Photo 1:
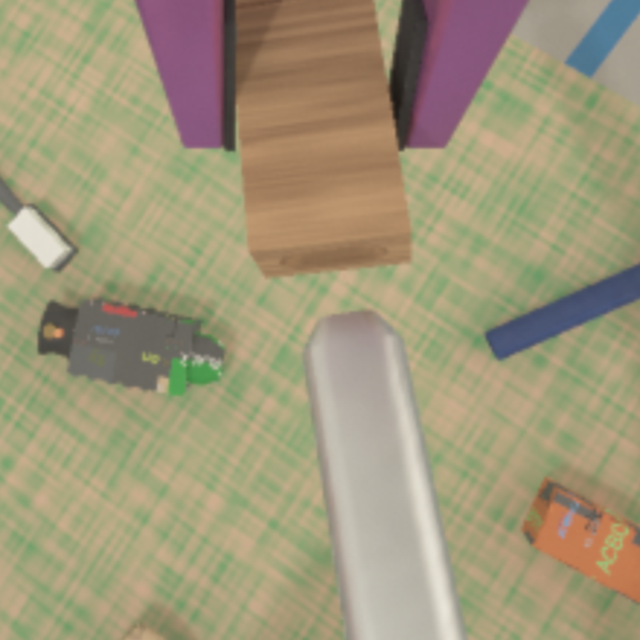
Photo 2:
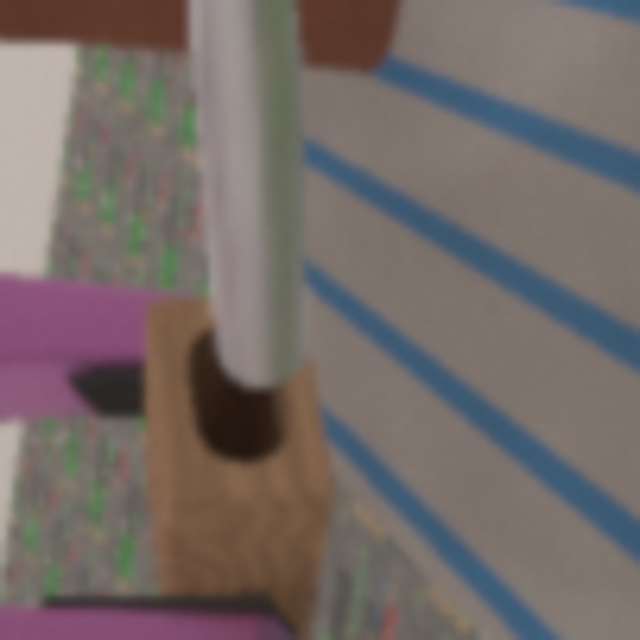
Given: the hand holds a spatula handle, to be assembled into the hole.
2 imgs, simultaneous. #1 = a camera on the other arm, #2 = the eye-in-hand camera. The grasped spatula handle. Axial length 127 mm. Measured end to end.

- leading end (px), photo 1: [346, 317]
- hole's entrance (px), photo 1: [333, 257]
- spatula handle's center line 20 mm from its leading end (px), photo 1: [376, 478]
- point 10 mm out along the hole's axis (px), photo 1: [342, 332]
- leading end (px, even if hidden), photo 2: [259, 344]
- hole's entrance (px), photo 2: [237, 391]
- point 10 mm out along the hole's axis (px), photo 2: [241, 340]
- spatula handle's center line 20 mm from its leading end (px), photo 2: [253, 219]
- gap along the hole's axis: 8 mm
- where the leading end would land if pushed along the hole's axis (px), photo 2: [255, 384]
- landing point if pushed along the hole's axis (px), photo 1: [339, 260]
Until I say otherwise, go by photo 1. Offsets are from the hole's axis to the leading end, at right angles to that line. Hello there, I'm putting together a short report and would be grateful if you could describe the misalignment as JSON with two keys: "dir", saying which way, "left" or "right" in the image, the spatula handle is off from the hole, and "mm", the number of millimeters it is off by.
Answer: {"dir": "right", "mm": 1}
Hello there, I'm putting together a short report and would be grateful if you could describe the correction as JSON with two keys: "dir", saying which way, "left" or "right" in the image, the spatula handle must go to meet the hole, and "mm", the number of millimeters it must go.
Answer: {"dir": "left", "mm": 1}
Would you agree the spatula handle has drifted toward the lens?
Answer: No
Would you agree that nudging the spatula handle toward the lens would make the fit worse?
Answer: No
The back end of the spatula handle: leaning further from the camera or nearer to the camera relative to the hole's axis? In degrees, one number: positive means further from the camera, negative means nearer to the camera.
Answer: -4
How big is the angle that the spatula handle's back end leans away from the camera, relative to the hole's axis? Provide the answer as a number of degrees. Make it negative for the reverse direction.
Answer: -4
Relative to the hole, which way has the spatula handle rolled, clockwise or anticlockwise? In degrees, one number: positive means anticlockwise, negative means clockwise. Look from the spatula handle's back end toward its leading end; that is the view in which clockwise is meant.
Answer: 0
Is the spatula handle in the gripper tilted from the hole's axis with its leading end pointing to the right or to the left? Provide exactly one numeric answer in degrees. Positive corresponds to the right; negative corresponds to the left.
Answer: -3
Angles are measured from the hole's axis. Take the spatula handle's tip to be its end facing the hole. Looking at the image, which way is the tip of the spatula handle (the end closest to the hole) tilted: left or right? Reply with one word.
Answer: left
